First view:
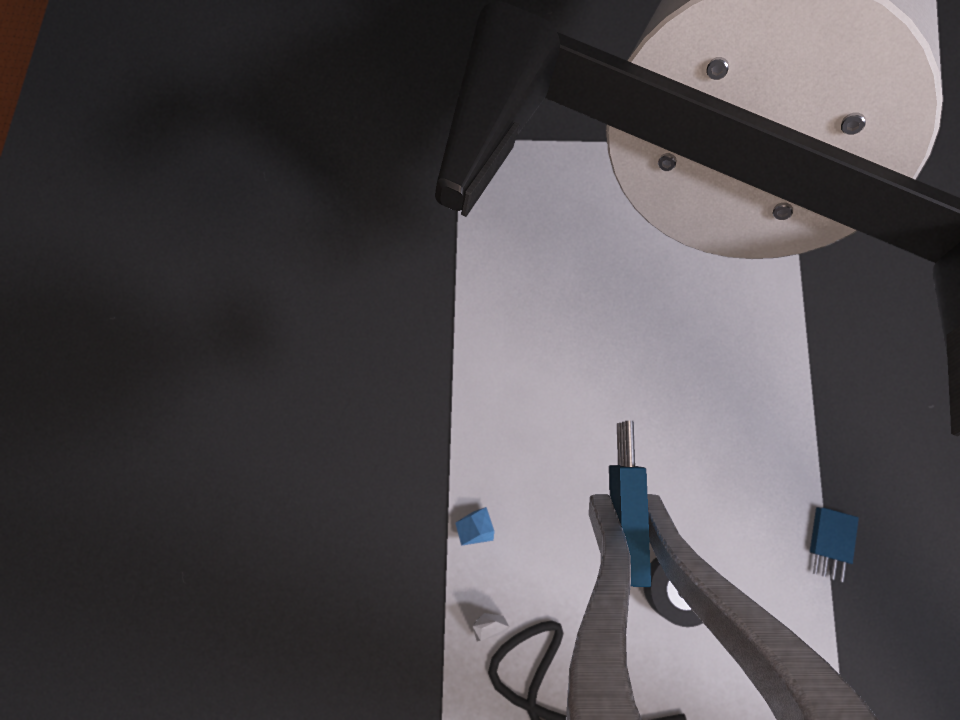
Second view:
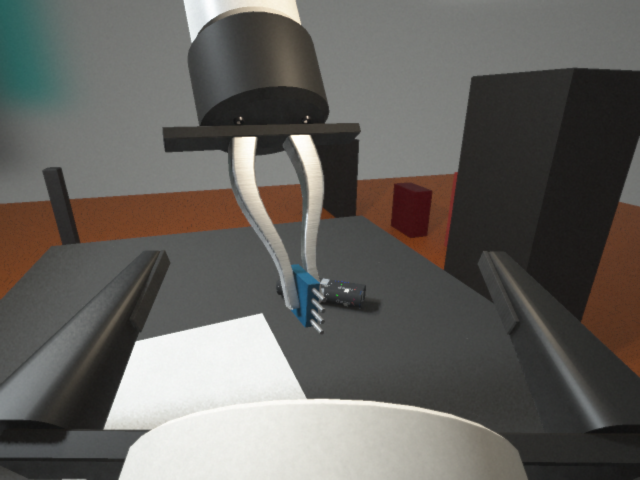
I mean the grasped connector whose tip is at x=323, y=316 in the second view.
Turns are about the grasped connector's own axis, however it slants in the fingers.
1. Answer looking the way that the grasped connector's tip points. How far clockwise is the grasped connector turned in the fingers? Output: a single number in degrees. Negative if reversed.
-5

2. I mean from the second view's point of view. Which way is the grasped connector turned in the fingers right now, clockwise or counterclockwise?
clockwise

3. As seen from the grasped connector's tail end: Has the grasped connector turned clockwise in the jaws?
no

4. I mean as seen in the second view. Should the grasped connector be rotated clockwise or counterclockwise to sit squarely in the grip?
counterclockwise
